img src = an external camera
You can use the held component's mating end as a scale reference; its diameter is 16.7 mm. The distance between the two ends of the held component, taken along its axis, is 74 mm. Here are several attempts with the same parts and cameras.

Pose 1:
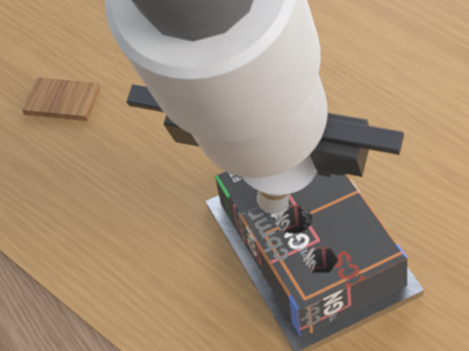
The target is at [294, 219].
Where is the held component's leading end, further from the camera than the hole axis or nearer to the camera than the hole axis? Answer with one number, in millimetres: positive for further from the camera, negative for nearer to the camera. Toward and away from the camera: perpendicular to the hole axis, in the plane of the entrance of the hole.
10.9

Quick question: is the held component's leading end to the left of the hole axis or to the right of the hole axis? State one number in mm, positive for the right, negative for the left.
-10.6

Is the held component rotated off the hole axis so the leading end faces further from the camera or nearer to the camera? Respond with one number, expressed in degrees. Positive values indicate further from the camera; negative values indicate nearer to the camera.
4
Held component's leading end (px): [272, 204]
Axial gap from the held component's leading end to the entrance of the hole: 1.3 mm

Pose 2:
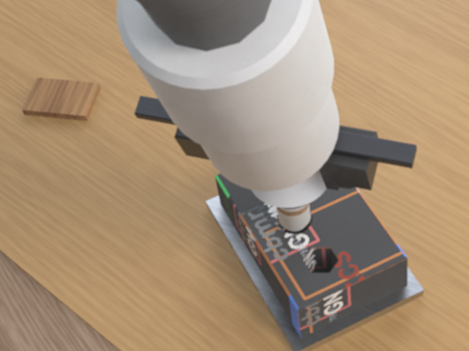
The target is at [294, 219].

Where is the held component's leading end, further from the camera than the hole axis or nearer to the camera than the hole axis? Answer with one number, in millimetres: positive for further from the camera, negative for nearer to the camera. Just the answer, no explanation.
-3.4

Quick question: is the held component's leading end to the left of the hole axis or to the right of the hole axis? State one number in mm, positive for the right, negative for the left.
0.2

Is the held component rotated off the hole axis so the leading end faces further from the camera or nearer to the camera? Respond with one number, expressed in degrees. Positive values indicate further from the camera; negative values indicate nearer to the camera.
0
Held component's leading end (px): [295, 221]
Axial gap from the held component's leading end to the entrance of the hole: 2.5 mm

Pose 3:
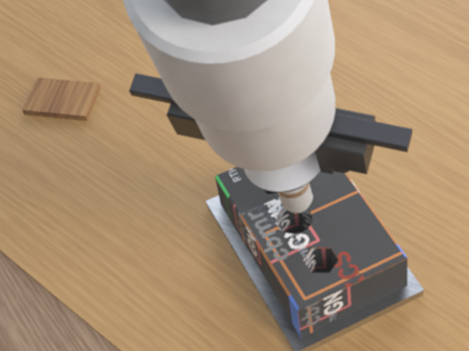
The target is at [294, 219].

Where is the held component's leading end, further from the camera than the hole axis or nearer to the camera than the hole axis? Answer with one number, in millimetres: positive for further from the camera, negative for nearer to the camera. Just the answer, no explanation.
3.5

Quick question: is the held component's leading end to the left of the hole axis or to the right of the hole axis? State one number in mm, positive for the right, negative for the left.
2.9

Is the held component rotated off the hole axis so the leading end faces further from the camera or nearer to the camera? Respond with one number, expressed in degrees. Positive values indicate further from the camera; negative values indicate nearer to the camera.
1
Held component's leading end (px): [298, 203]
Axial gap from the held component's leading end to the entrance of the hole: 8.8 mm

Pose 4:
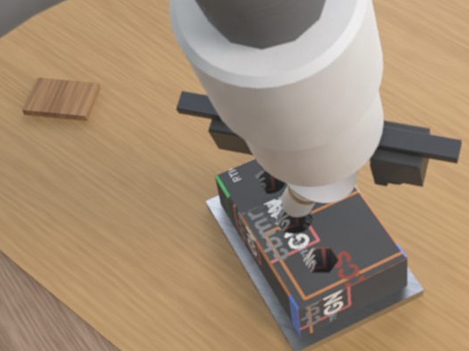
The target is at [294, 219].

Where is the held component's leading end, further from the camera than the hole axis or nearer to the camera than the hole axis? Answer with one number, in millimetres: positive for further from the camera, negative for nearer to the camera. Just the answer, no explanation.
2.4

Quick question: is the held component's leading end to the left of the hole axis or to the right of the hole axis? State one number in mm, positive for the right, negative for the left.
0.7

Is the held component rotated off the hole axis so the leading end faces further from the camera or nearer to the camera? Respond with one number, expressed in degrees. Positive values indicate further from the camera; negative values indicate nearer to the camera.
8
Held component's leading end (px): [294, 206]
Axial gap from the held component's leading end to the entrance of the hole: 7.8 mm

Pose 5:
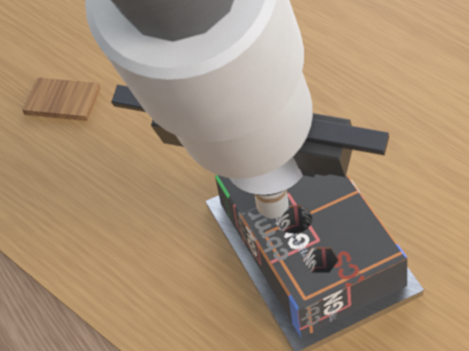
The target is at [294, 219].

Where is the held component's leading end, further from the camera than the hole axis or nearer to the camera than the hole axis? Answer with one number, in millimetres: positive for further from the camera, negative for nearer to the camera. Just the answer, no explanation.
6.6

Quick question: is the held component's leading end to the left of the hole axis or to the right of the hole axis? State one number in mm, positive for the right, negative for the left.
-10.4

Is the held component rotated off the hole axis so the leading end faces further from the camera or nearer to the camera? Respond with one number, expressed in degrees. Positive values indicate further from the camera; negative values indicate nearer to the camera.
0
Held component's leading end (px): [273, 209]
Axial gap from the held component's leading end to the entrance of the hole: 2.6 mm

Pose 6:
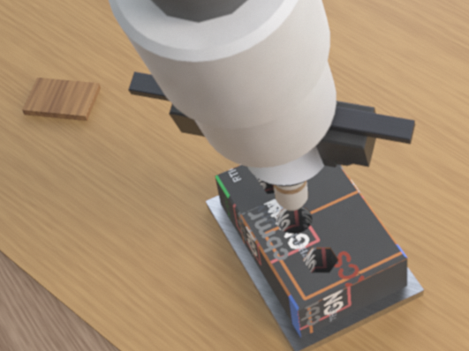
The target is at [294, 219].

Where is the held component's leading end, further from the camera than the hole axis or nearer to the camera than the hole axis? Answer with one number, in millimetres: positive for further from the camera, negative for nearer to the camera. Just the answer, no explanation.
0.0

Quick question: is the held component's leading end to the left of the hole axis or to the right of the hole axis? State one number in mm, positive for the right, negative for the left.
0.0

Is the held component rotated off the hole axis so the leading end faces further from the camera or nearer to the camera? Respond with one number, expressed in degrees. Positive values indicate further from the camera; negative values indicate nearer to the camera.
0
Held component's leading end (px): [292, 200]
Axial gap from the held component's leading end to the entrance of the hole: 16.0 mm

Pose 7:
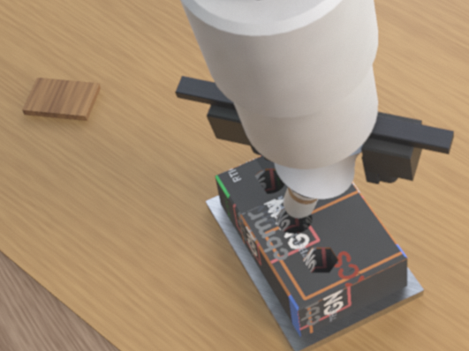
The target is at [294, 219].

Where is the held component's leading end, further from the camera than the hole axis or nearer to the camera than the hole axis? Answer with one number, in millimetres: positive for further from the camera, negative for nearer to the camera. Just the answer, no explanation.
4.1

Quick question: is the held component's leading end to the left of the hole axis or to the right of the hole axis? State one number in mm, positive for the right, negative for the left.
2.0

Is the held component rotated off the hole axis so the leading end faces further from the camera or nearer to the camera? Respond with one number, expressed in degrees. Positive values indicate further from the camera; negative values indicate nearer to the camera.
4
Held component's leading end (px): [296, 208]
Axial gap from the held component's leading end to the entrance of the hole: 4.1 mm

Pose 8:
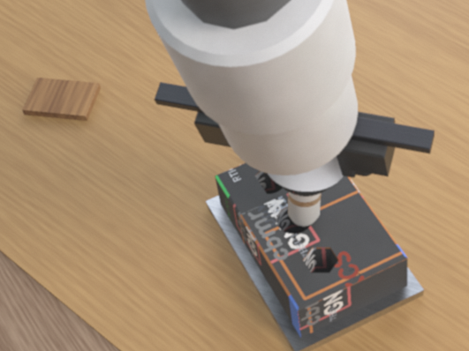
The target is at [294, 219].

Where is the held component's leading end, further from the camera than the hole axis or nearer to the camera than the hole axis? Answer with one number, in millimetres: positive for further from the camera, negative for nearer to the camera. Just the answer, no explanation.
-1.5

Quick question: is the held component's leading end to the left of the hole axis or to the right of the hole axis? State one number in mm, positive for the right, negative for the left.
4.9

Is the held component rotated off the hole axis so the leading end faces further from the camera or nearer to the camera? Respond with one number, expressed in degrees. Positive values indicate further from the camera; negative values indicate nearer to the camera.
-7
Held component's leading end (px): [303, 217]
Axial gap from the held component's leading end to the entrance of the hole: 2.7 mm
